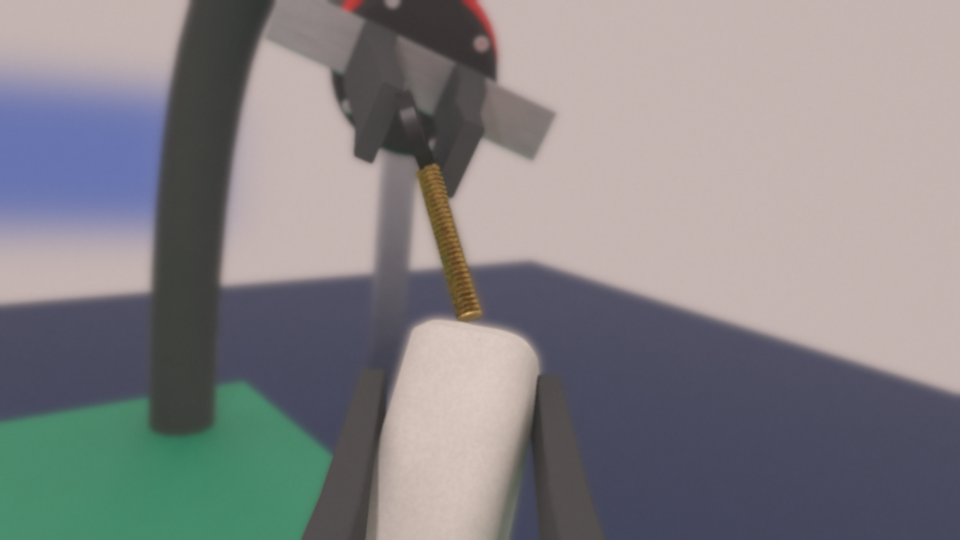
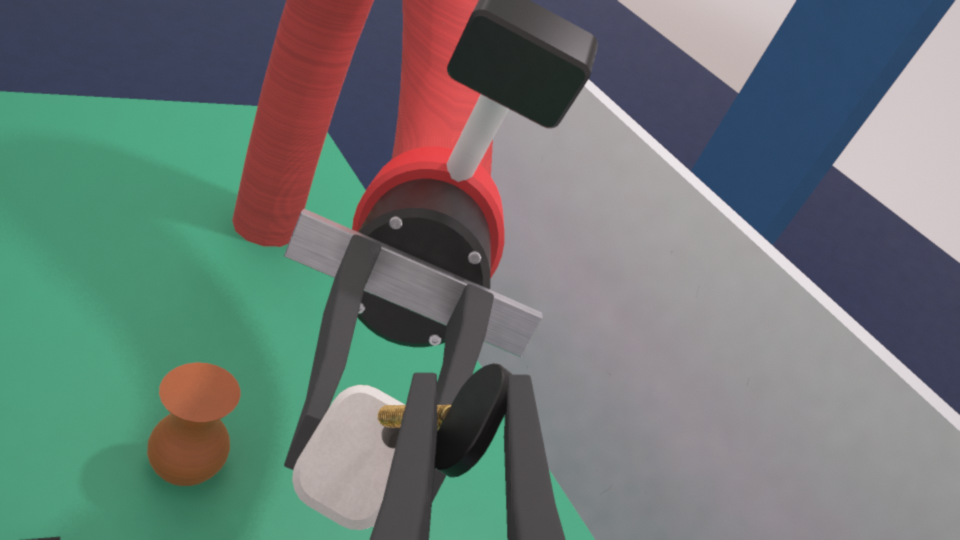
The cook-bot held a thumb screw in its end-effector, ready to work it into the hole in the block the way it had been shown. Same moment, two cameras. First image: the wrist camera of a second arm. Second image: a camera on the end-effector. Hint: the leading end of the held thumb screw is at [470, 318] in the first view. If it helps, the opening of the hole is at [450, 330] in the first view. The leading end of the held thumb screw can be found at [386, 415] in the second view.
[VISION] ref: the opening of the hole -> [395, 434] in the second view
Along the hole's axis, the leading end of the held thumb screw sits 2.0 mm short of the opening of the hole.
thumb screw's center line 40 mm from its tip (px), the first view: [416, 131]
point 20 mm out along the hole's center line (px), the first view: [476, 236]
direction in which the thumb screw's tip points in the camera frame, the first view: [0.27, 0.90, -0.35]
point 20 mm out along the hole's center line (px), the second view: [387, 425]
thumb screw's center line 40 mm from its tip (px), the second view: [476, 418]
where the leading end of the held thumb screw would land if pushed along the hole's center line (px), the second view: [387, 416]
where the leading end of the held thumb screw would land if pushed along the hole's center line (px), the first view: [467, 328]

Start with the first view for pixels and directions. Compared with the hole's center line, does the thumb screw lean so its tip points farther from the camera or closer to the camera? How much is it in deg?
farther, 2°

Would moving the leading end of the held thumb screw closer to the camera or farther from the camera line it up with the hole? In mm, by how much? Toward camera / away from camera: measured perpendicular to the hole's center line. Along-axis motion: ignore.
farther, 3.4 mm

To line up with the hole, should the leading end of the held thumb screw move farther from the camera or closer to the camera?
farther

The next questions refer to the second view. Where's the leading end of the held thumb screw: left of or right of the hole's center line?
left
